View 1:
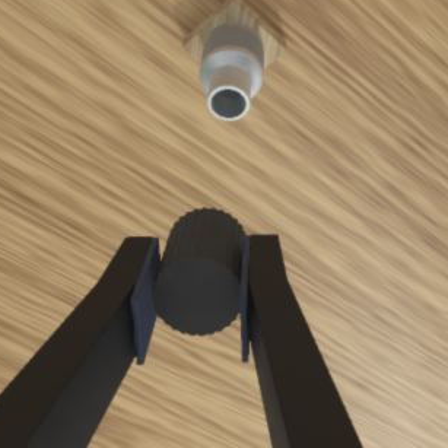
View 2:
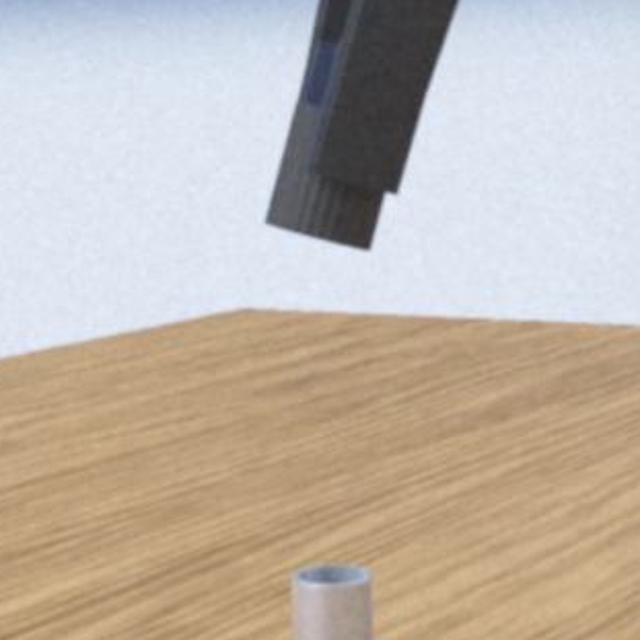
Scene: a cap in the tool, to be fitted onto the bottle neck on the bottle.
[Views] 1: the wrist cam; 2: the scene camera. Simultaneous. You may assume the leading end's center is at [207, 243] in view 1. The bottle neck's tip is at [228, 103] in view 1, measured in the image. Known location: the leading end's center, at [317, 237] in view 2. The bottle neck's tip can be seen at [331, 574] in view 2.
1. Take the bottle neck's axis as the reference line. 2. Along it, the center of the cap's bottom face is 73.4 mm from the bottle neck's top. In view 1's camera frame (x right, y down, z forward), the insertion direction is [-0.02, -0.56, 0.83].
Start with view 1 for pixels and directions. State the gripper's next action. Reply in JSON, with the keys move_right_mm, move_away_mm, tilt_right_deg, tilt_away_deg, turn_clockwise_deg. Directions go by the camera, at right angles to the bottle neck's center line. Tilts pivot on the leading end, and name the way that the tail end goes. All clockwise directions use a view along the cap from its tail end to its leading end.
{"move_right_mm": 1.8, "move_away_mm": 0.0, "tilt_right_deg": 2, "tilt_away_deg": 17, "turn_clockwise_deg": 0}
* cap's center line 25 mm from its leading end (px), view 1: [198, 292]
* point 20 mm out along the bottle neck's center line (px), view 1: [225, 134]
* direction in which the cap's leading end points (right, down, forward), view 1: [-0.02, -0.29, 0.96]
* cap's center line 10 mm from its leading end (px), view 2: [329, 192]
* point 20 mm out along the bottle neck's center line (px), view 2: [327, 483]
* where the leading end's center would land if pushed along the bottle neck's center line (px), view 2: [331, 572]
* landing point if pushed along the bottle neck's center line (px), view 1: [224, 103]

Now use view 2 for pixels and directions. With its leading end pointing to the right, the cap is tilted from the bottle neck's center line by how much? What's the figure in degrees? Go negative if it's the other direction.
-17

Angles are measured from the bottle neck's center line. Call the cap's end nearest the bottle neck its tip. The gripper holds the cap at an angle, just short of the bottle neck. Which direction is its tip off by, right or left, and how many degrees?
Left, 17 degrees
